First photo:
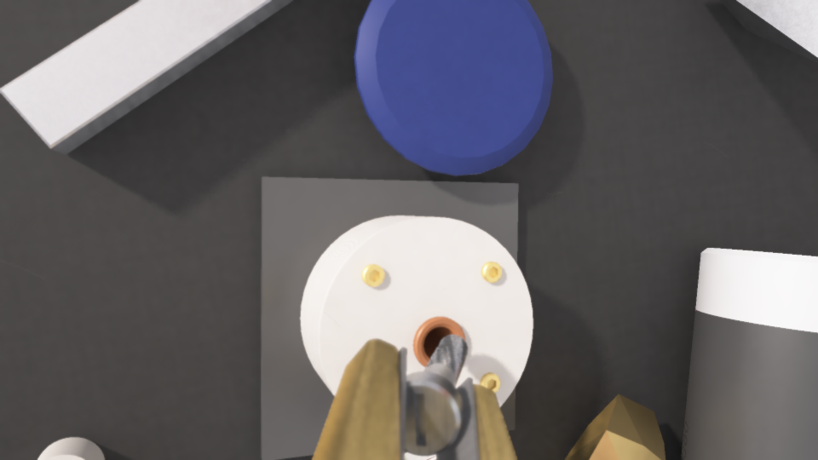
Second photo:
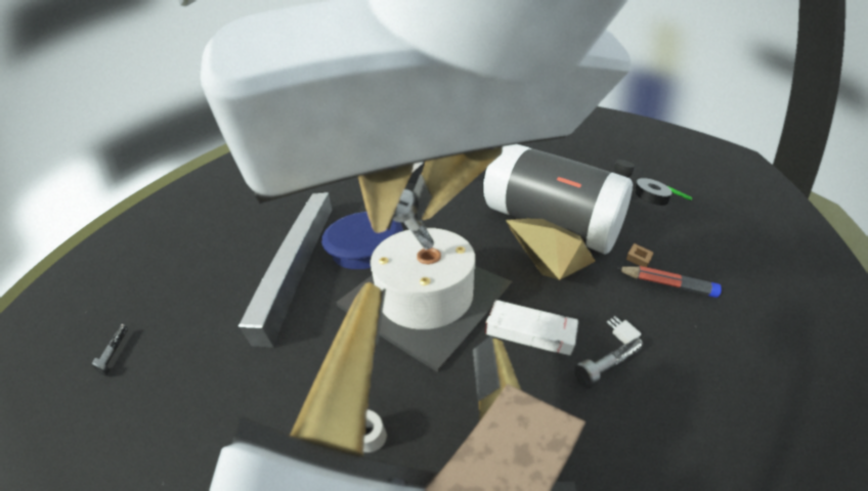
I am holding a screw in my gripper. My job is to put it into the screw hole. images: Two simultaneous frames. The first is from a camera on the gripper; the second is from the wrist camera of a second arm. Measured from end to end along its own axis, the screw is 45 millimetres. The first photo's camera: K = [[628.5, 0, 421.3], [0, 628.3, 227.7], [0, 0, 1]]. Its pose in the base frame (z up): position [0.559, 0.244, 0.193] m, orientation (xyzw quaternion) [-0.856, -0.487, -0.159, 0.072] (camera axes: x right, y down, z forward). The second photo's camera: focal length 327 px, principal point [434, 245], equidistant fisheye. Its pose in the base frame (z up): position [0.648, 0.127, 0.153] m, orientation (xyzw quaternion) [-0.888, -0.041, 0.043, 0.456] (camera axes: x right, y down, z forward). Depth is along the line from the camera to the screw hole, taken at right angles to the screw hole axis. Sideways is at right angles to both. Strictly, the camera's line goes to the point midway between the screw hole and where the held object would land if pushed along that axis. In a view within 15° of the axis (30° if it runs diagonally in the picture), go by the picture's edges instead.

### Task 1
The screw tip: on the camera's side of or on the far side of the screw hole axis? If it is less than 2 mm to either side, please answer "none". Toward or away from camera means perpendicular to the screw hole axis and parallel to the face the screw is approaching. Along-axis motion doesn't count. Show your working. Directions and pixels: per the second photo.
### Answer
The second photo: tip at [428, 243], screw hole at [428, 254]
The first photo: tip at [453, 348], screw hole at [441, 344]
Let g be the gap along the axis, d the offset away from the second photo's camera, and s the offset to the right in the second photo
s ≈ 0.0 mm
In the second photo it looks 6.1 mm out along the axis: 0.8 g + 0.6 d = 6.1
In the first photo it looks -0.7 mm across the axis (down is positive): -0.94 d + 0.33 s = -0.7
Solving: g = 7.1 mm, d = 0.7 mm
Final answer: none

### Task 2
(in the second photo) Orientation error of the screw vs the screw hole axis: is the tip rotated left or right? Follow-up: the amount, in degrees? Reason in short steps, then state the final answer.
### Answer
Tip at [428, 243]
30 mm back along its center line: [410, 218]
If it were straight, that would be at [425, 197]
The difference has a component of 15.6 px left
At about 1.93 px/mm, that's 15.6 / 1.93 = 8.1 mm
Its back end leans asin(8.1 / 30) = 16° that way, so its tip points right
Final answer: 16 degrees right

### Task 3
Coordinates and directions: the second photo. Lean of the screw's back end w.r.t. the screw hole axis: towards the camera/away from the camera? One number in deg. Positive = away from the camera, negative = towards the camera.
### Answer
-27
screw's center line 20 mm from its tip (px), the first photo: [441, 374]
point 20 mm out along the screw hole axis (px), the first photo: [472, 362]
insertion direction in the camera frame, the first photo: [-0.34, -0.03, 0.94]
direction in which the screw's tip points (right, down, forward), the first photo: [0.19, -0.11, 0.98]
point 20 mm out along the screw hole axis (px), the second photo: [427, 225]
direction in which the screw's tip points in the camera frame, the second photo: [0.28, 0.42, 0.86]
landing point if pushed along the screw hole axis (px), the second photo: [428, 253]
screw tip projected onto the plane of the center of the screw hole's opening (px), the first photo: [443, 343]
